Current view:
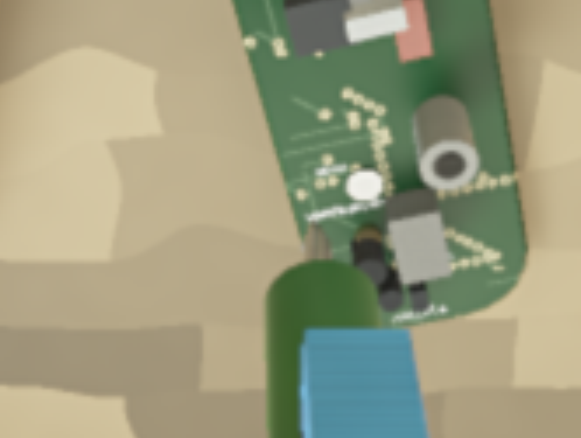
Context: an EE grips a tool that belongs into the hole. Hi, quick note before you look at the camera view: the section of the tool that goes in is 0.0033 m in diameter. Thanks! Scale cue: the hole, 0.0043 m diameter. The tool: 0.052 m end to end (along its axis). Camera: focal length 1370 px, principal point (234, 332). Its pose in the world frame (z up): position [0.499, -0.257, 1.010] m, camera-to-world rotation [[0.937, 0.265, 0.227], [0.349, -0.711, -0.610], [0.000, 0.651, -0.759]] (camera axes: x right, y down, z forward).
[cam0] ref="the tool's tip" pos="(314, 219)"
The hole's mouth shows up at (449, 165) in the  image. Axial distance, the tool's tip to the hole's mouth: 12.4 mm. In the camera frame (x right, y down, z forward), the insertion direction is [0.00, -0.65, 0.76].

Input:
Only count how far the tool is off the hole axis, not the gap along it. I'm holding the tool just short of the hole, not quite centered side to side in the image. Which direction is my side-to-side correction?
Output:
Rightward.

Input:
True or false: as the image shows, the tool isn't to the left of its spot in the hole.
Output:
False

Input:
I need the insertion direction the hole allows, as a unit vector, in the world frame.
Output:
[0.00, 0.00, -1.00]

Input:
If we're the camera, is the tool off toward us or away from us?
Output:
toward us

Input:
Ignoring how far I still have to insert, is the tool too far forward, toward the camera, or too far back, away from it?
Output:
It's too far forward.

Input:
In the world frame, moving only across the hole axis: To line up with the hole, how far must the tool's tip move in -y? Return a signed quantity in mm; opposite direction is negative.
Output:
-5.3

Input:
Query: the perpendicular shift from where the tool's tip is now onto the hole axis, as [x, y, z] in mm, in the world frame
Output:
[16.4, 5.3, 0.0]

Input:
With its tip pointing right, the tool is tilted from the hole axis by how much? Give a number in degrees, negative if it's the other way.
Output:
0.0
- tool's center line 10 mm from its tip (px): (318, 273)
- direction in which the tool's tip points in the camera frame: [0.00, -0.65, 0.76]
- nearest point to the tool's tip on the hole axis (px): (462, 225)
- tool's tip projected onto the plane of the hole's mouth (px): (309, 160)
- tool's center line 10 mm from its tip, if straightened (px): (318, 273)
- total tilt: 0.0°
